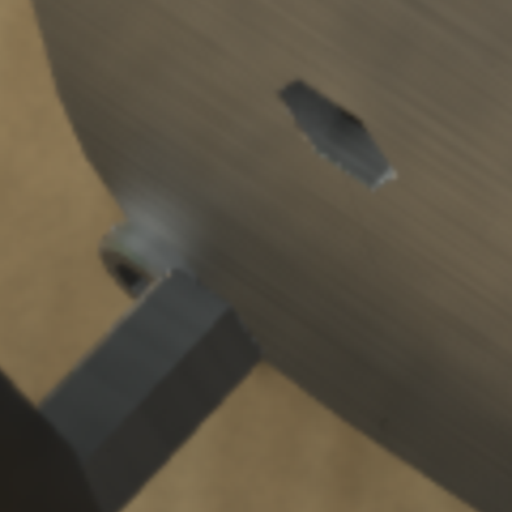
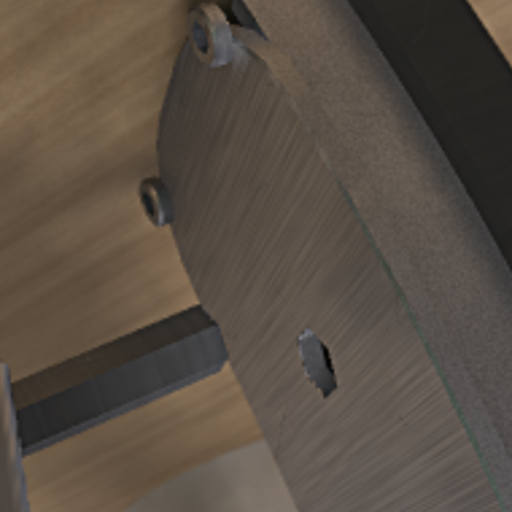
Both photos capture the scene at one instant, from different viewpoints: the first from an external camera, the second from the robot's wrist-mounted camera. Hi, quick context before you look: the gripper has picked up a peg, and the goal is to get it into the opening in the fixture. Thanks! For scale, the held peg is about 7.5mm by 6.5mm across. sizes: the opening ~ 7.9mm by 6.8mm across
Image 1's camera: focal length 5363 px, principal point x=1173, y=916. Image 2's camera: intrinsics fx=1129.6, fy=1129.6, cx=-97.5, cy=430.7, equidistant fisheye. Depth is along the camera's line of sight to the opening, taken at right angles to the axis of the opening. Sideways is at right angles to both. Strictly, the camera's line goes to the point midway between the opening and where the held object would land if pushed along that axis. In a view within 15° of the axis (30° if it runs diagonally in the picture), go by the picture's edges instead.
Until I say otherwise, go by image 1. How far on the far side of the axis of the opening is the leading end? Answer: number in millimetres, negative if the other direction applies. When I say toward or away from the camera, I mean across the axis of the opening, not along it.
6
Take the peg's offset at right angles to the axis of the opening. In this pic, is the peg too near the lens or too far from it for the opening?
Too far
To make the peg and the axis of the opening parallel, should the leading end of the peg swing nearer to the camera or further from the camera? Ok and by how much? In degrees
Nearer, 2°
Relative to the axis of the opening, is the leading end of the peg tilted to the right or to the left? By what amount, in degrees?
Right, 1°
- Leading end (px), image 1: x=211, y=316
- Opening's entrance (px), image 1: x=335, y=134
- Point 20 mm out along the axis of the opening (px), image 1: x=83, y=409
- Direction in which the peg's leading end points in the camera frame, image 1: [0.58, -0.73, 0.37]
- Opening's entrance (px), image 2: x=316, y=363
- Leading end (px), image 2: x=212, y=336
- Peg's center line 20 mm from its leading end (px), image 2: x=35, y=413
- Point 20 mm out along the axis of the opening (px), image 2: x=146, y=432
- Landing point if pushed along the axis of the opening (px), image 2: x=293, y=305
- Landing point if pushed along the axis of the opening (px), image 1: x=330, y=186
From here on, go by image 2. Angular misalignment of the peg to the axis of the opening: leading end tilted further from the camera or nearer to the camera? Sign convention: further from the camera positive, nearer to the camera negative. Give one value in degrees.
0
